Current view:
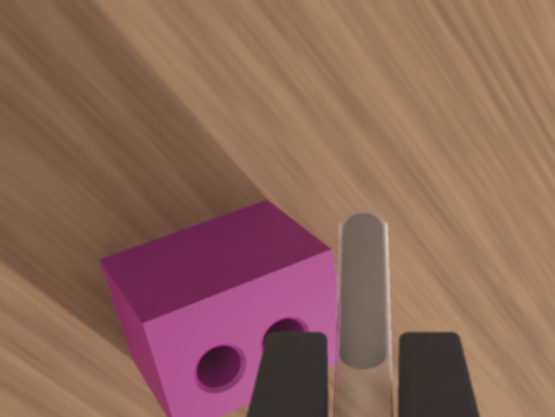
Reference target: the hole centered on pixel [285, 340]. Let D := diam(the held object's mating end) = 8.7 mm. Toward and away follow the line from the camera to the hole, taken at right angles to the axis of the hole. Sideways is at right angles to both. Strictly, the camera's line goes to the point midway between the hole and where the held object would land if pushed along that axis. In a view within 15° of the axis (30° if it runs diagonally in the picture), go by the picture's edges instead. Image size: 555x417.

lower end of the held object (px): (363, 224)
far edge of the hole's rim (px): (299, 351)
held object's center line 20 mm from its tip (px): (363, 304)
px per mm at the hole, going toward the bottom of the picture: 5.0
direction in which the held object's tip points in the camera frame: [0.00, -0.68, 0.73]
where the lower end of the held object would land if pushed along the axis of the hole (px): (329, 201)
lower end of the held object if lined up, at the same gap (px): (314, 371)
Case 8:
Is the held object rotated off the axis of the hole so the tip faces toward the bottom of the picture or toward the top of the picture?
up
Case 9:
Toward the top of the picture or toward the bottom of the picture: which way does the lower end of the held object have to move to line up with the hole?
down
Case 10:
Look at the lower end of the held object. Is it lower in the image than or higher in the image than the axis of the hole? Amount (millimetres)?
higher, 26.5 mm
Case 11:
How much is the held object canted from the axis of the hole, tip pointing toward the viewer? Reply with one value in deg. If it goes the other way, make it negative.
-5
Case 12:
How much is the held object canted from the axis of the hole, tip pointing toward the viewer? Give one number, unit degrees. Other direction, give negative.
-5
